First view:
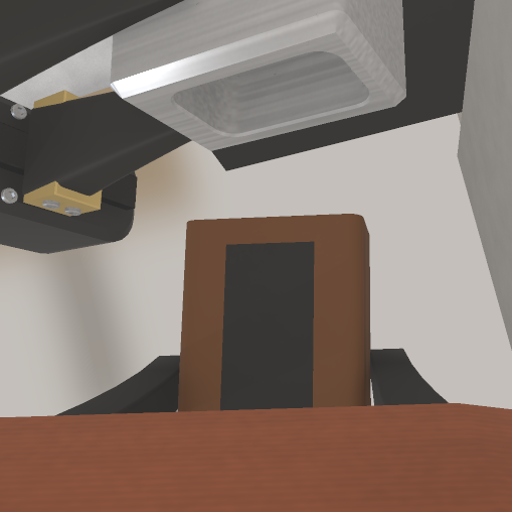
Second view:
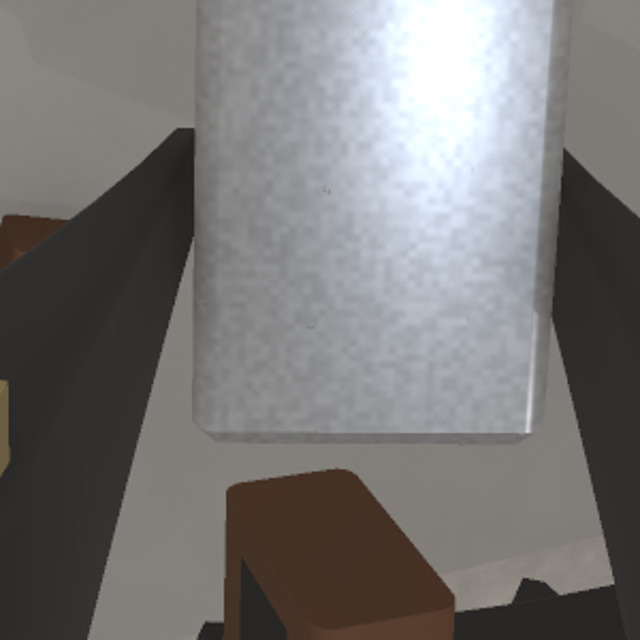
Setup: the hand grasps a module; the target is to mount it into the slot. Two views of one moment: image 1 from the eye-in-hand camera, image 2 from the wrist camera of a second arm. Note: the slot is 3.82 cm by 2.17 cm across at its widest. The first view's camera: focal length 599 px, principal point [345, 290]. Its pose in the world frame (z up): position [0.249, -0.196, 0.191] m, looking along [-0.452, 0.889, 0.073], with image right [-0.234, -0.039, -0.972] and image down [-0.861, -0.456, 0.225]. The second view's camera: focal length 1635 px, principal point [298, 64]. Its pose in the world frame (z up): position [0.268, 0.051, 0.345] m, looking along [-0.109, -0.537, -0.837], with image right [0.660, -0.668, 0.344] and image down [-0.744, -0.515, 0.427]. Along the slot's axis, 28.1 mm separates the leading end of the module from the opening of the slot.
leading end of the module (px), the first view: [281, 229]
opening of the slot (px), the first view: [271, 99]
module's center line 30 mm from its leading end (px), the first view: [278, 382]
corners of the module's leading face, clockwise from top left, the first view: [182, 220], [362, 212], [370, 238], [214, 243]
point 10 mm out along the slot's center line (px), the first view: [271, 144]
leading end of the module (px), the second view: [334, 541]
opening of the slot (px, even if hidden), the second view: [349, 328]
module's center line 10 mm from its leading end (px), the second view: [331, 617]
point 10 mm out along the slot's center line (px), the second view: [346, 409]
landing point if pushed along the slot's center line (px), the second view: [342, 321]
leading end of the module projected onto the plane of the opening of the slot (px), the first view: [281, 99]

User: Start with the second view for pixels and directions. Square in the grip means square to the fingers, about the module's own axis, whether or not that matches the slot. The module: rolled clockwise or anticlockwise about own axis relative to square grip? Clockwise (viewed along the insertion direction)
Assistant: anticlockwise

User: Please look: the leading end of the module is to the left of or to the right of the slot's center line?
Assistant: left

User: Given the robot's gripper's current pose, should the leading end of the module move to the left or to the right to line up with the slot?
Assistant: right

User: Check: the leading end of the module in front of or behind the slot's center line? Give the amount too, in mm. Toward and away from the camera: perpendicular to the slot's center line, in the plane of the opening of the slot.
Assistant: behind, 2.0 mm

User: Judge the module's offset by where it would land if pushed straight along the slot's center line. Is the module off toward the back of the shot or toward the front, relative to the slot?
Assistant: Toward the back

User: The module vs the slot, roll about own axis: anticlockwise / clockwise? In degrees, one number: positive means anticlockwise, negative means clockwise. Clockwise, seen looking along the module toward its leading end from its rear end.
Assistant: -18

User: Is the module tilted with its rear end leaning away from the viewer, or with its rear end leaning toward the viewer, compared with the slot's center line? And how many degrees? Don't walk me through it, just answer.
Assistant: toward, 1°

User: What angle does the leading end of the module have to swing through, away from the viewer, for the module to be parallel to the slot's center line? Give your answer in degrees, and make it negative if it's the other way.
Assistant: -1
